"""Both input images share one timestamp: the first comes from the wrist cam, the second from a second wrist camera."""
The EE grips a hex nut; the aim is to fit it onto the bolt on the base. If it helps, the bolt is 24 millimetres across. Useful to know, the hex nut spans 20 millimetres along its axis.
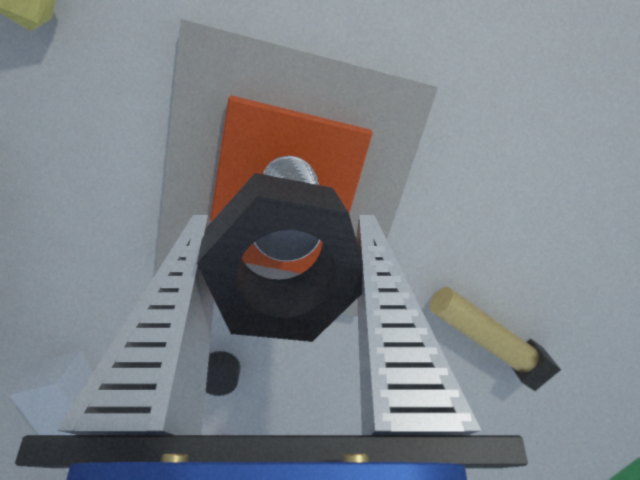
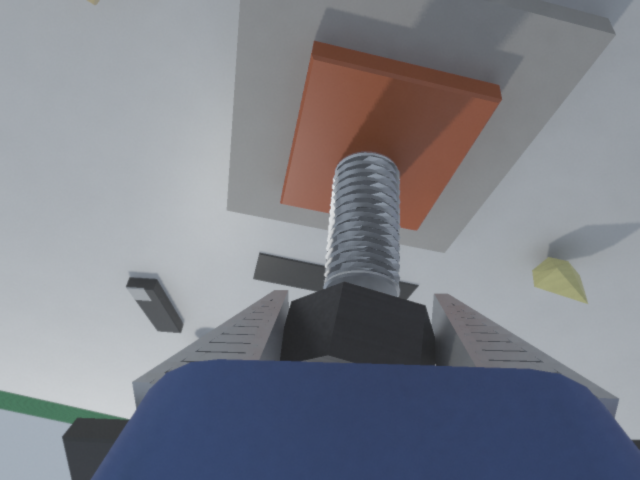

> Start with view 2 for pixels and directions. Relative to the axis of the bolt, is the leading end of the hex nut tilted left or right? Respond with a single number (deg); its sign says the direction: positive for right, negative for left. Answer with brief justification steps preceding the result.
Leading end at (364, 321)
10 mm back along its center line: (359, 353)
If it were straight, that would be at (363, 354)
The difference has a component of 4.3 px left
At about 3.6 px/mm, that's 4.3 / 3.6 = 1.2 mm
Its rear end leans asin(1.2 / 10) = 7° that way, so its leading end points right
Final answer: +7
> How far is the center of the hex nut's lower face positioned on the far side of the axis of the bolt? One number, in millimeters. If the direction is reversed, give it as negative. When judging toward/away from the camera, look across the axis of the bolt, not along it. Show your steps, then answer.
View 2: leading end at (364, 321), bolt at (361, 294)
View 1: leading end at (280, 242), bolt at (286, 229)
Let g be the gap along the axis, d the offset away from view 2's camera, and s the offset to the right in view 2
s ≈ 1.4 mm
In view 2 it looks 7.8 mm out along the axis: 0.88 g + 0.48 d = 7.8
In view 1 it looks 3.8 mm out along the axis: 0.39 g - 0.91 d + 0.1 s = 3.8
Solving: g = 9.0 mm, d = -0.2 mm
Final answer: -0.2
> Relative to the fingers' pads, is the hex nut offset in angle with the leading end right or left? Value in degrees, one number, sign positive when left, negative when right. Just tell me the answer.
-9
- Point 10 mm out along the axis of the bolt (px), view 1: (285, 243)
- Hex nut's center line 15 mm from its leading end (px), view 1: (285, 265)
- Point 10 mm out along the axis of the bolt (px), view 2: (359, 324)
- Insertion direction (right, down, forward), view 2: [0.09, -0.81, 0.57]
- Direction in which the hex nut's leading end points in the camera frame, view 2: [0.21, -0.80, 0.56]
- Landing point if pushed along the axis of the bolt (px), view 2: (365, 294)
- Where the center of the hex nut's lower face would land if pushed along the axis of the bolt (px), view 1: (281, 230)
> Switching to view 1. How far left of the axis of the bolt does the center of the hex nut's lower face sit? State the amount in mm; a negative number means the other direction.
+1.4
